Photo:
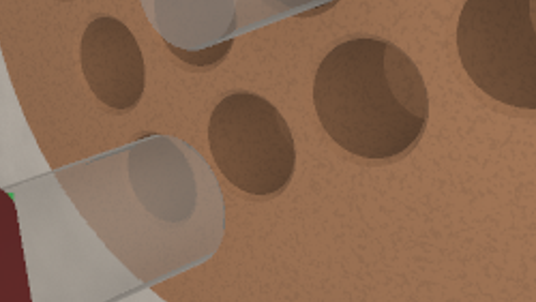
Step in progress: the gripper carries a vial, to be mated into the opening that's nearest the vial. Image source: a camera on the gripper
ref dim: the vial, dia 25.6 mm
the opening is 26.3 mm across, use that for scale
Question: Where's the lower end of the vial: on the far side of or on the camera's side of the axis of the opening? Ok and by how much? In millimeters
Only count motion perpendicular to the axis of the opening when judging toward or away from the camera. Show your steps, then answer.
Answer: Tip at (175, 199), opening at (362, 101)
Gap along the axis ≈ 54.7 mm
Pushed straight in, it lands at (354, 114)
Its miss has a component of 13.2 px away from the camera
Scale that way ≈ 4.08 px/mm
Offset = 13.2 / 4.08 = 3.2 mm
Answer: 3.2 mm to the far side
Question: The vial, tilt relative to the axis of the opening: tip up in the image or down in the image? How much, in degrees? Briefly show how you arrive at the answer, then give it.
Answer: Tip at (175, 199)
30 mm back along its center line: (51, 249)
If it were straight, that would be at (53, 258)
The difference has a component of 8.9 px up in the image
At about 5.84 px/mm, that's 8.9 / 5.84 = 1.5 mm
Its tail end leans asin(1.5 / 30) = 3° that way, so its tip points down in the image
Answer: 3° down
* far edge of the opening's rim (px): (316, 123)
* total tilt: 3°
